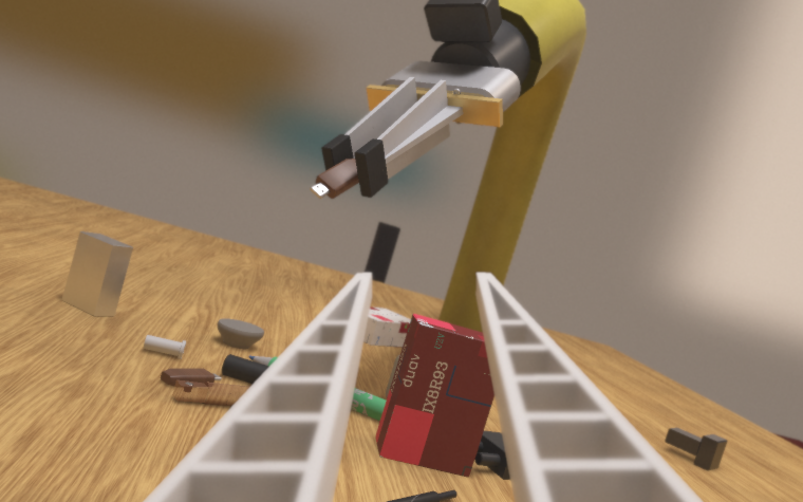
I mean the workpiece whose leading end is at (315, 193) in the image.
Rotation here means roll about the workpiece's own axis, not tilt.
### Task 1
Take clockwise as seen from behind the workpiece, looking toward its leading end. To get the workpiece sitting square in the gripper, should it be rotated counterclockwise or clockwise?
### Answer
clockwise
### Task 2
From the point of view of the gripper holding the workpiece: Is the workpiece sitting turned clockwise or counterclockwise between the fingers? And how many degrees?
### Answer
counterclockwise, 29 degrees
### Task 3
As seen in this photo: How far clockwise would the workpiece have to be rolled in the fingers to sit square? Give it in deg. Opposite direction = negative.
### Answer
-29
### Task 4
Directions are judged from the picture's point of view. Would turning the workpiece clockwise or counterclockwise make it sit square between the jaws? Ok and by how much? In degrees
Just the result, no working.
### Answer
counterclockwise, 29 degrees
